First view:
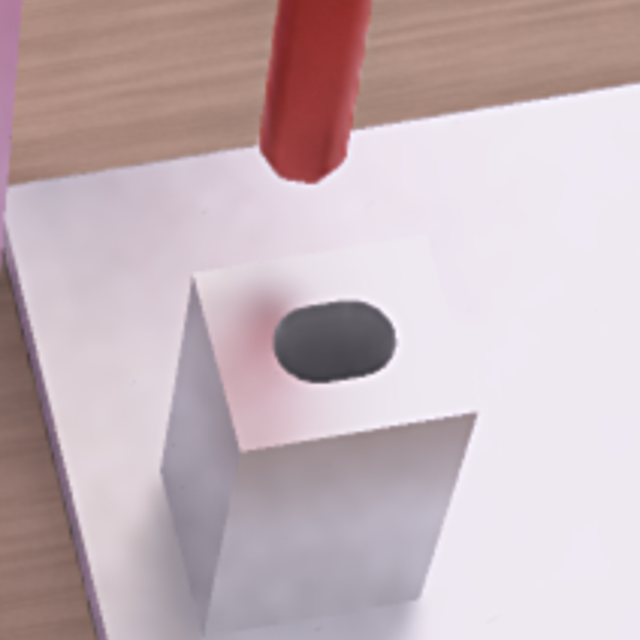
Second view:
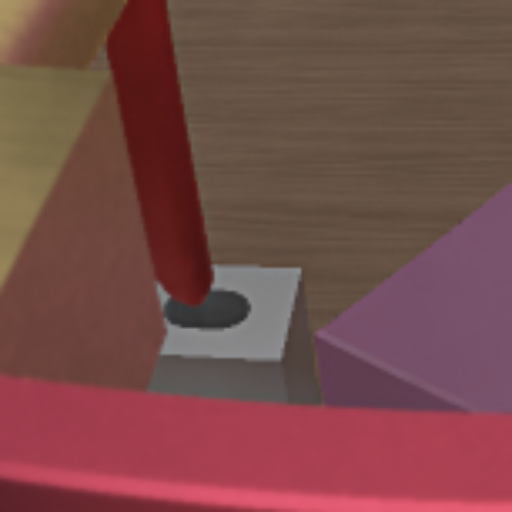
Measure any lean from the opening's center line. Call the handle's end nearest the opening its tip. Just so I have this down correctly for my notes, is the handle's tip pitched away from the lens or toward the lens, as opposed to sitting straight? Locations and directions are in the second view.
Away
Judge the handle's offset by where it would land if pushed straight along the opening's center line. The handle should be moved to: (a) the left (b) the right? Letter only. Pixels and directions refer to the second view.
b
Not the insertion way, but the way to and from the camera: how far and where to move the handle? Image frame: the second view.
14.1 mm farther from the camera
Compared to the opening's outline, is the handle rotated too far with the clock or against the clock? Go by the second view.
with
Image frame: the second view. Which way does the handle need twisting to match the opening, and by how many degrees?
Counterclockwise, 24°
